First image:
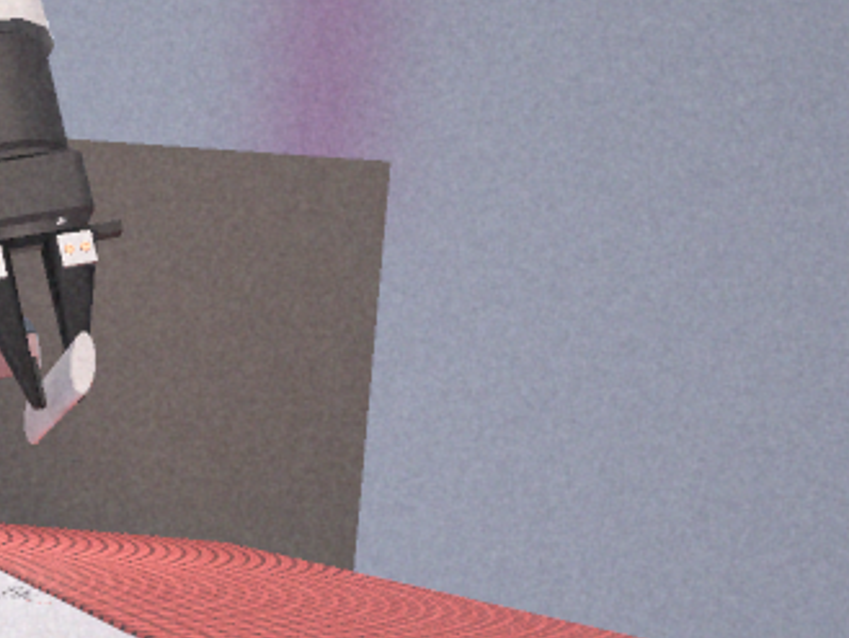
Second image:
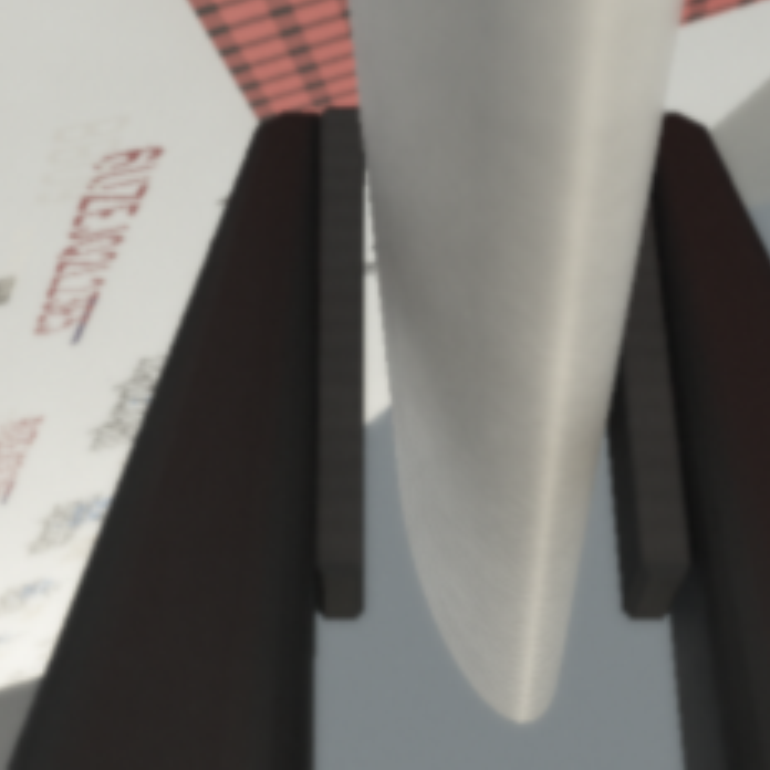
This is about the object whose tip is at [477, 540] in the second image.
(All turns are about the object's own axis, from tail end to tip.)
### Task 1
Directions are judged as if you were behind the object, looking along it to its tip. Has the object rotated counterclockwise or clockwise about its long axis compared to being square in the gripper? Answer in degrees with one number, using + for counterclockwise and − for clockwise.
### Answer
15.1
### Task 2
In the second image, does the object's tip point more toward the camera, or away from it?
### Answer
Away
